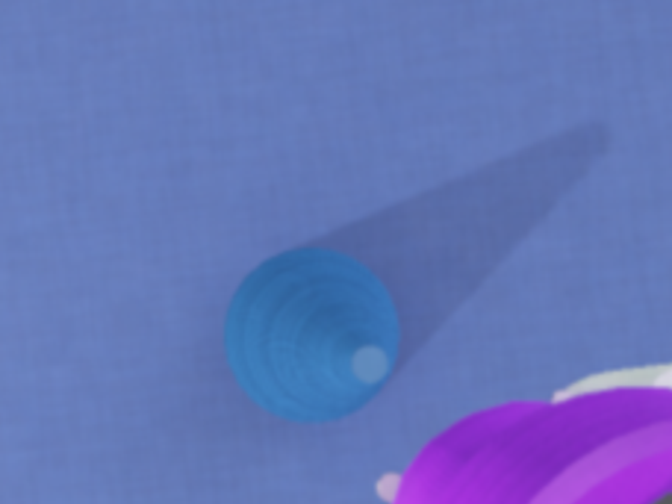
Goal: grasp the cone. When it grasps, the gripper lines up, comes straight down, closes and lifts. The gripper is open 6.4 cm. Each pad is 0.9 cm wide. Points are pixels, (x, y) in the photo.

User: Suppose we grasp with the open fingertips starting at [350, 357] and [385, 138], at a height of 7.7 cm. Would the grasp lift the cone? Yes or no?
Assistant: No
